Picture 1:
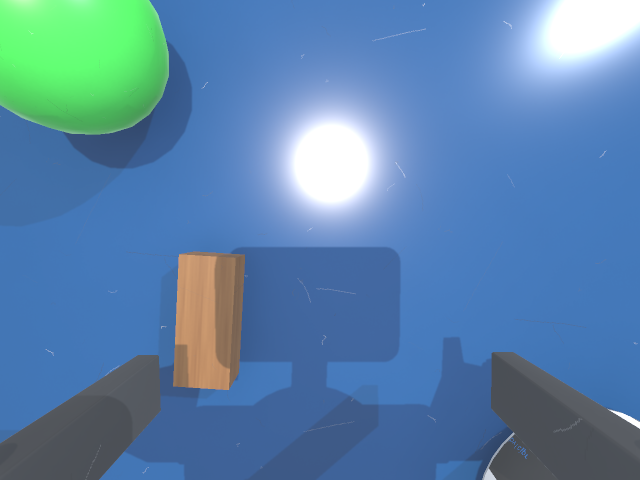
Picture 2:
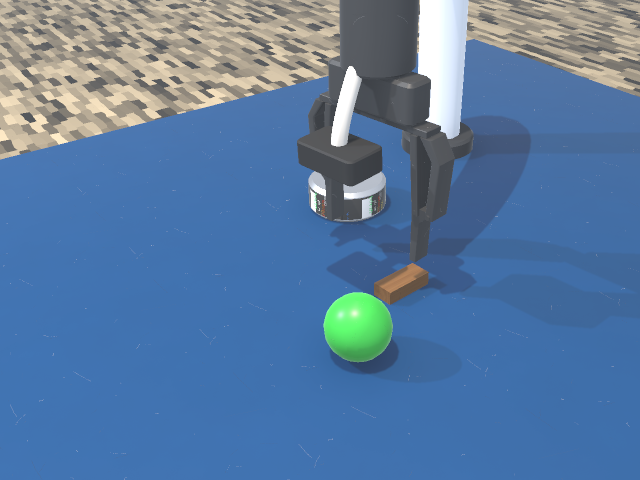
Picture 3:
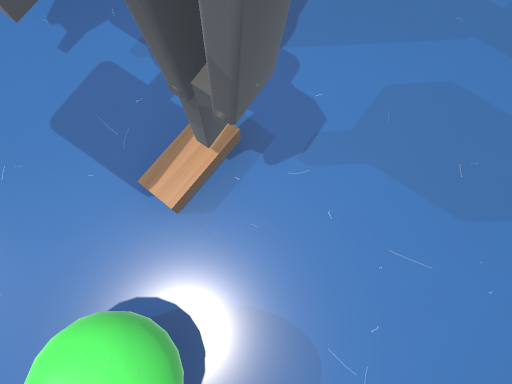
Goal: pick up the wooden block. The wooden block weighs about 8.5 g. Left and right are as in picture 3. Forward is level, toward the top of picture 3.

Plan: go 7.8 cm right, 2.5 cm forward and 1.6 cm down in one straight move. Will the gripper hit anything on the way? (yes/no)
no
